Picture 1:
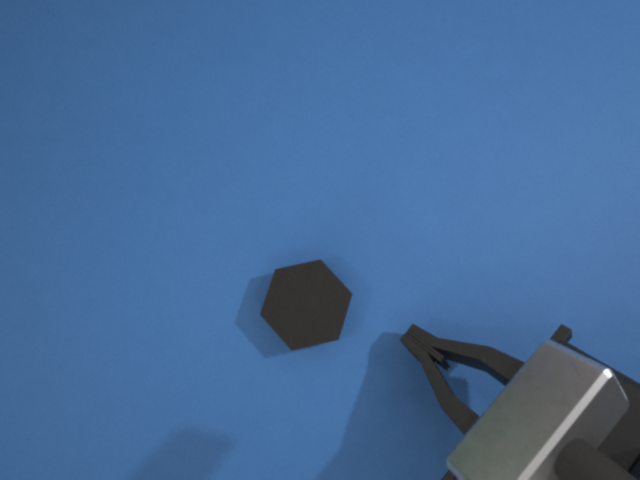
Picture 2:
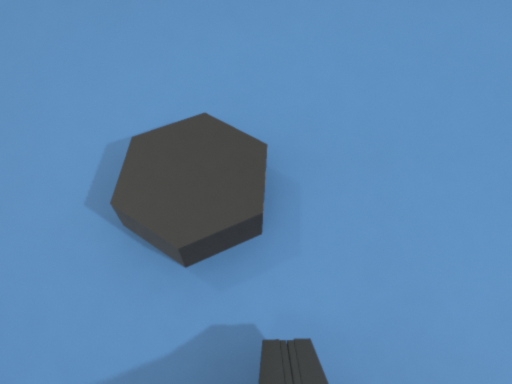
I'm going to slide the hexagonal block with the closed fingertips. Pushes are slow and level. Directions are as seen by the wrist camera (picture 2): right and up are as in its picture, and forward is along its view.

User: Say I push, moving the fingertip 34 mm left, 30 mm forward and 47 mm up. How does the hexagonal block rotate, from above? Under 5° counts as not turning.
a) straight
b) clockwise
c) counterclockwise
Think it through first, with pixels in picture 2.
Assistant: The push goes from (286, 365) to (186, 199).
In picture 2, it goes mostly up.
The center of mass is at (195, 184).
The push's line passes left of the center of mass.
Pushing up, left of the center of mass, turns it clockwise.
Answer: b
